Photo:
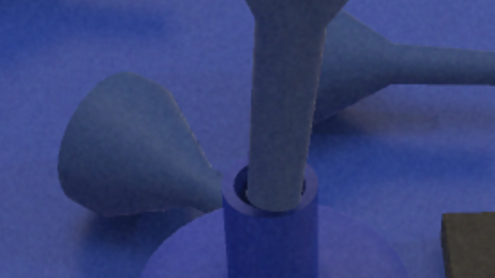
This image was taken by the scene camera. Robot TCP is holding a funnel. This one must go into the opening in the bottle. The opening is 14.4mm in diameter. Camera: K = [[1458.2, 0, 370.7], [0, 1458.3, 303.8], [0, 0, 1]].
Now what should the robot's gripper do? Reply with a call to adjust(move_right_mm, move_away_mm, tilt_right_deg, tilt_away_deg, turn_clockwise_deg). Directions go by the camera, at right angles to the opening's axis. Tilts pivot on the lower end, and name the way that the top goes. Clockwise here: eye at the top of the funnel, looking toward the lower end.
adjust(-0.7, 5.5, -7, -12, 0)
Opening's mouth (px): (269, 184)
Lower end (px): (273, 196)
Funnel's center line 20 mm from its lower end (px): (282, 106)
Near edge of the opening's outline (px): (270, 209)
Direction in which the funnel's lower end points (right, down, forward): [-0.12, 0.80, 0.59]
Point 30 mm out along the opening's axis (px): (265, 65)
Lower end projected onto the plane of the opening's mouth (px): (273, 203)
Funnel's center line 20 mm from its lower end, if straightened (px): (270, 119)
